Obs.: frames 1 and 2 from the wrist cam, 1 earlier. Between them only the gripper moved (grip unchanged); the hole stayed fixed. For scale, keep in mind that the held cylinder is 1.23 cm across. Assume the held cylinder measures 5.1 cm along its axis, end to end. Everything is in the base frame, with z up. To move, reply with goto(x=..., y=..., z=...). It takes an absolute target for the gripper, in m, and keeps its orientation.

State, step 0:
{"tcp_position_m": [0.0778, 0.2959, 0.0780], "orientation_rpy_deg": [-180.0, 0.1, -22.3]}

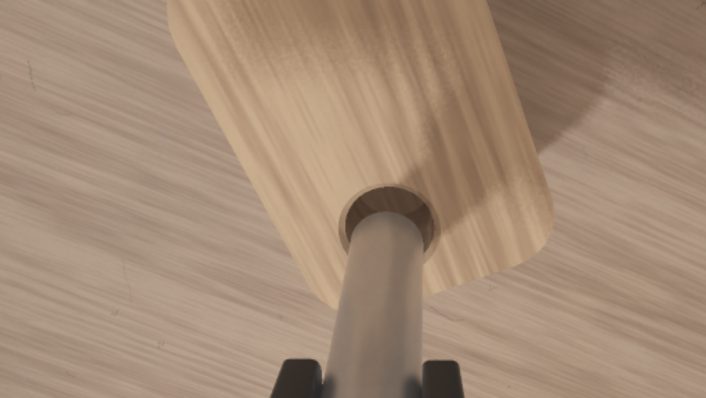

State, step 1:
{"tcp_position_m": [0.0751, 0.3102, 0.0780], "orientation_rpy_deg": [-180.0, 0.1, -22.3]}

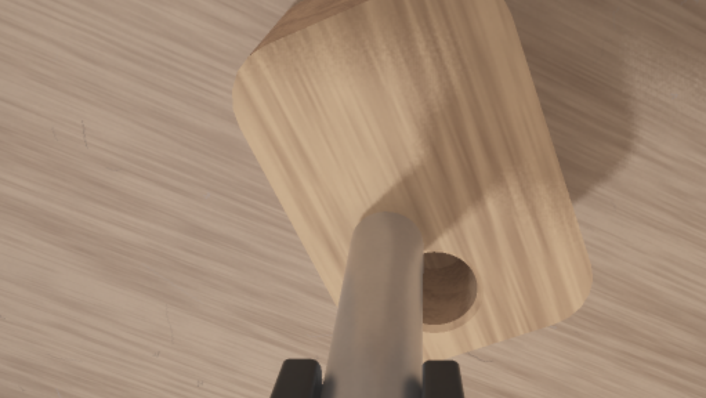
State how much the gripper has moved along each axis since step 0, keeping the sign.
[-0.0027, 0.0143, 0.0000]
